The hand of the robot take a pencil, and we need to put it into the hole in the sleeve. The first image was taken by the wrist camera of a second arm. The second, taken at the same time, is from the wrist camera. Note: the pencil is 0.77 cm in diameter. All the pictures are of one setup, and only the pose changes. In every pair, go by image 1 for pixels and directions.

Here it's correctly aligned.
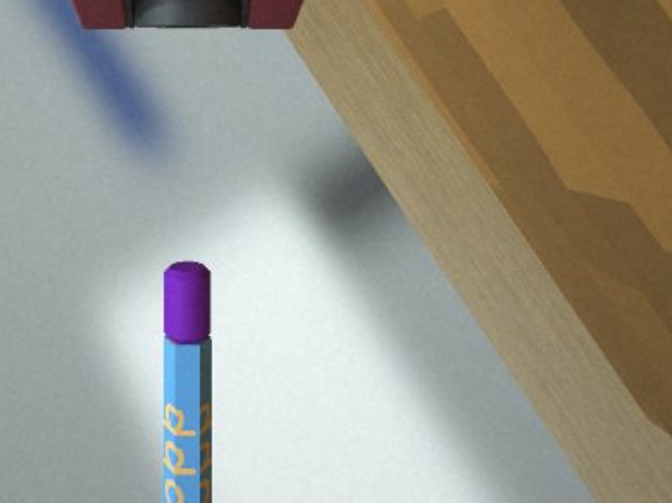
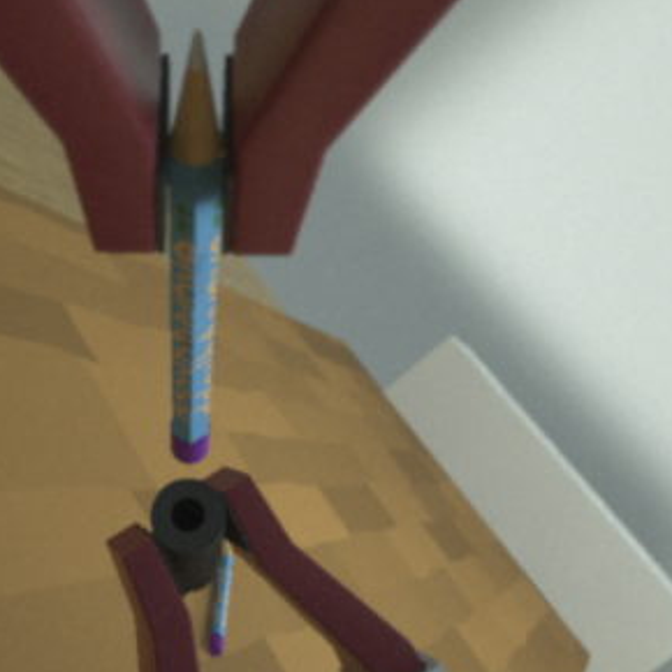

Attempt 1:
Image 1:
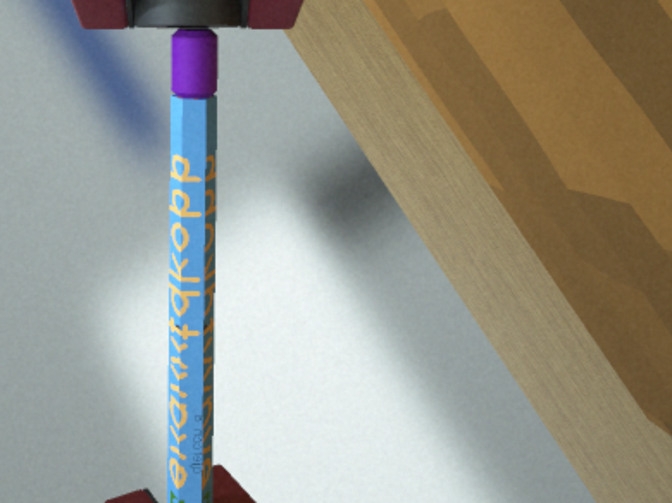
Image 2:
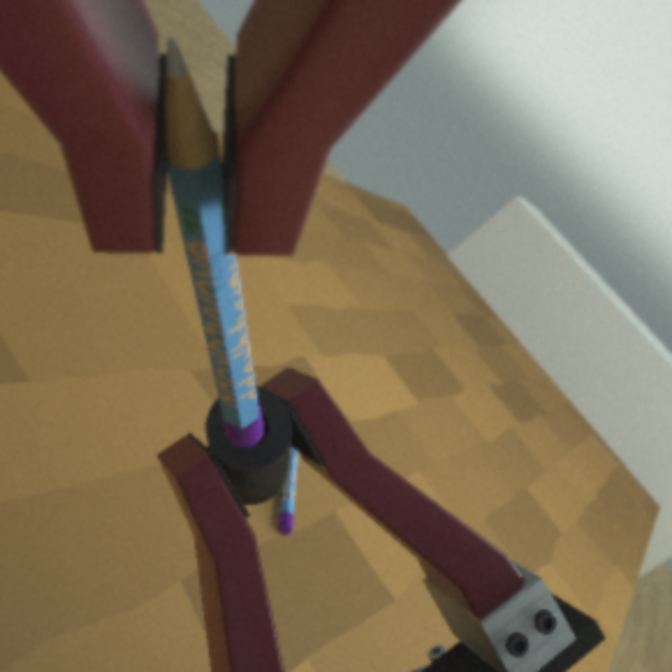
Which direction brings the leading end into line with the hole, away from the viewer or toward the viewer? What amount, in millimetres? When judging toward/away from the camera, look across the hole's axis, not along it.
0 mm
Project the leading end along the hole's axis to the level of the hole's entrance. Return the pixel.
(194, 26)

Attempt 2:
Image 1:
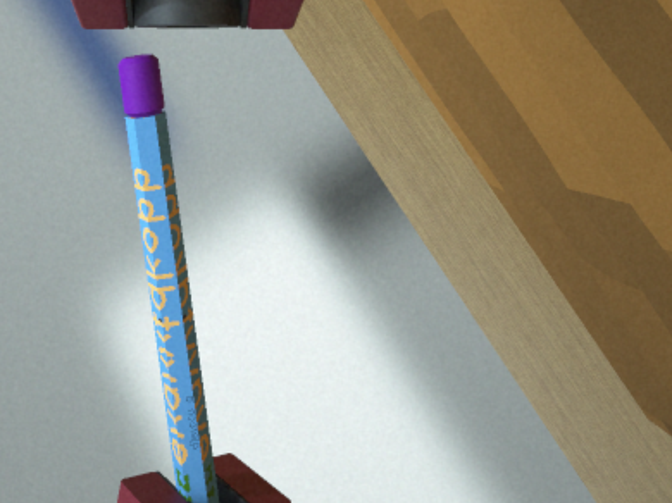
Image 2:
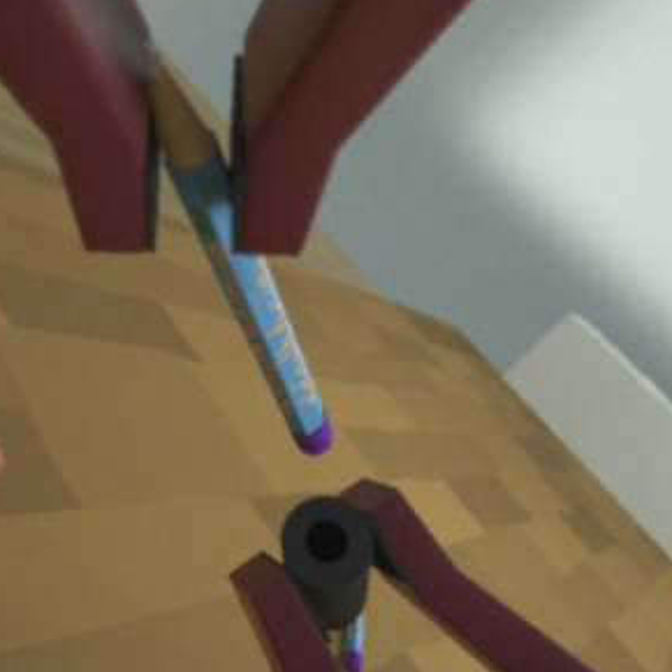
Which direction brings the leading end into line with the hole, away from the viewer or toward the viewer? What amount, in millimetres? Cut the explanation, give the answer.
16 mm toward
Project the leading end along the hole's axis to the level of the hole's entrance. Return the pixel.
(137, 29)
